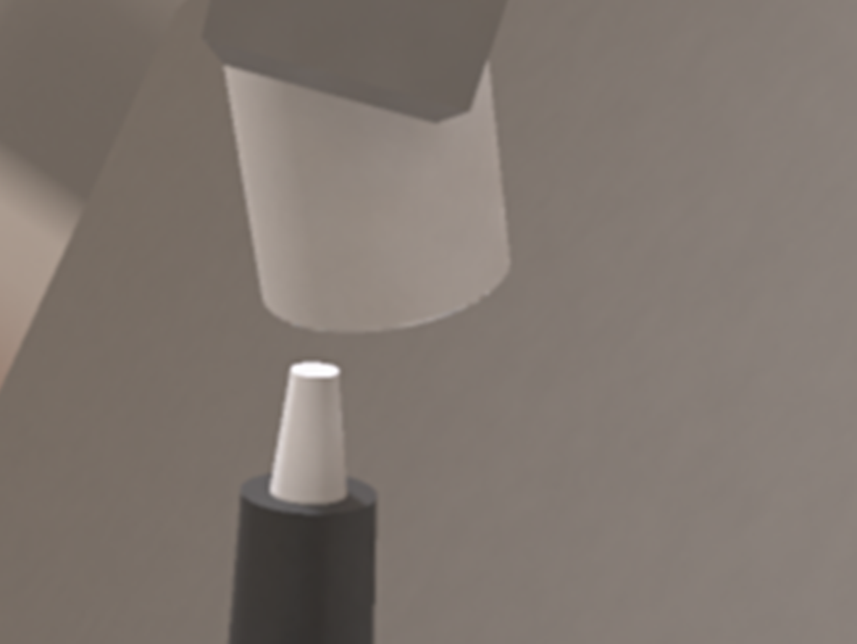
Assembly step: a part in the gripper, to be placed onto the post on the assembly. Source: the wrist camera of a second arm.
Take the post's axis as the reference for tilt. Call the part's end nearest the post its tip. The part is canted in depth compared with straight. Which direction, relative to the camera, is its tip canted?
Away from the camera

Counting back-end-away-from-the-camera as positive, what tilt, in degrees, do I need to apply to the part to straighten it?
10 degrees

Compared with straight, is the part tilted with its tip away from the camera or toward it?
It's tilted with its tip away from the camera.

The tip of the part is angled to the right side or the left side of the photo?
It is angled to the right side.

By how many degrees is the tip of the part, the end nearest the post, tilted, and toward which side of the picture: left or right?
11° to the right

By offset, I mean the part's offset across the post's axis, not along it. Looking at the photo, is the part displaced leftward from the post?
No

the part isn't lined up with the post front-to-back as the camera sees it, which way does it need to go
back, away from the camera

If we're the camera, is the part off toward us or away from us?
toward us

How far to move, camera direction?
3.2 mm away from the camera.
